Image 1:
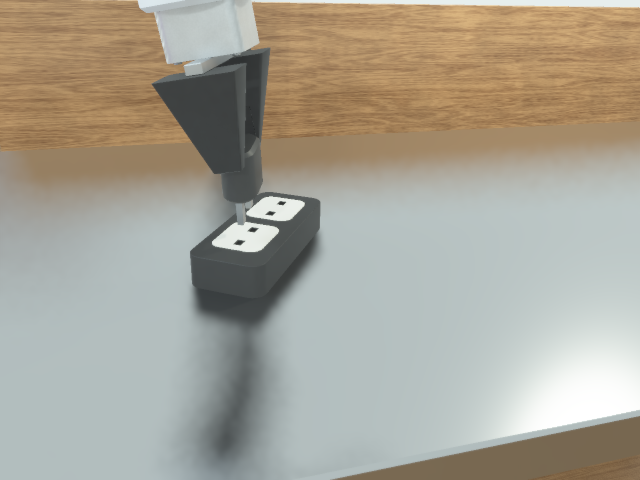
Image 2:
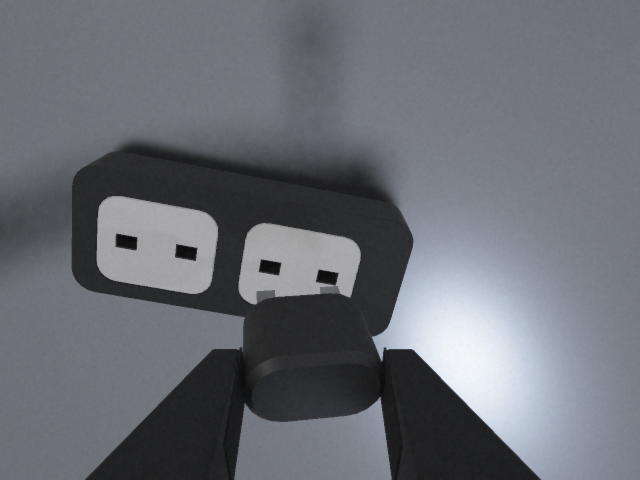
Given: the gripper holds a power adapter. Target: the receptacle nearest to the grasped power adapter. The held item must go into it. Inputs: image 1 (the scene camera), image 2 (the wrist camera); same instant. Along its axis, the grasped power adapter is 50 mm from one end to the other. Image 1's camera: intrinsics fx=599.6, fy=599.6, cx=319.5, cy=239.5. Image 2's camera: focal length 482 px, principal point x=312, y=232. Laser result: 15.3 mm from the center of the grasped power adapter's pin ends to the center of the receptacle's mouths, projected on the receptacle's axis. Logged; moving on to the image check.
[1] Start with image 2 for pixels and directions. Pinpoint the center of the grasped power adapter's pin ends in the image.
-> x=297, y=292
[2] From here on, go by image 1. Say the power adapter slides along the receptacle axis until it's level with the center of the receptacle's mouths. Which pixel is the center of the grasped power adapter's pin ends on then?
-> x=246, y=235
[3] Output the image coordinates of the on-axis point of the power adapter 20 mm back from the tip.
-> x=243, y=187
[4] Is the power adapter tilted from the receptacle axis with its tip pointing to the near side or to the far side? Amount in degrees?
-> 7.0° to the far side
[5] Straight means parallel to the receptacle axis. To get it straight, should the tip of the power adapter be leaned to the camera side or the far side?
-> Lean it 7.0° to the camera side.
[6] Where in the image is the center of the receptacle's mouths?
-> x=246, y=235
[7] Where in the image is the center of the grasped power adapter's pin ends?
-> x=245, y=214
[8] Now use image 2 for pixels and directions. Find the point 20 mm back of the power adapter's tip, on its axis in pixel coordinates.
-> x=303, y=325
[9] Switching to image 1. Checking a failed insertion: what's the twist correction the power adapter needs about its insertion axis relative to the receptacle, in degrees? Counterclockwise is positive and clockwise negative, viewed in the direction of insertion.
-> -11.2°
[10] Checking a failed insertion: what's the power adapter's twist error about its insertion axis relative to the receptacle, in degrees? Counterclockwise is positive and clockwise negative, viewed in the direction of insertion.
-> 11.2°
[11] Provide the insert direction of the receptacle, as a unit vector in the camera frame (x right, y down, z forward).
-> [-0.03, 0.91, 0.42]
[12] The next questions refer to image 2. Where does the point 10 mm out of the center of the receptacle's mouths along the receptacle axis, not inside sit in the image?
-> x=297, y=285
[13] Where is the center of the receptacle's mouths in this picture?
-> x=298, y=272
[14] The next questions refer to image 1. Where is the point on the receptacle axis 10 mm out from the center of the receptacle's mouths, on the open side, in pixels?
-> x=246, y=222
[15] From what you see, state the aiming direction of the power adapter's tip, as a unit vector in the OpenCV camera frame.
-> [0.01, 0.85, 0.53]
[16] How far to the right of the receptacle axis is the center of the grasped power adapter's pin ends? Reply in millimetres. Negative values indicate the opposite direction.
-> -0.1
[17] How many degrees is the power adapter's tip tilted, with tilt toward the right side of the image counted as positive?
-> 3.2°
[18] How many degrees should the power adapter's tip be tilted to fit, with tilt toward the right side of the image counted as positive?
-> -3.2°
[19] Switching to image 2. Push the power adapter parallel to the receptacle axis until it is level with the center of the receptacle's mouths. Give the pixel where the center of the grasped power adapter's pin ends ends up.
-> x=298, y=272
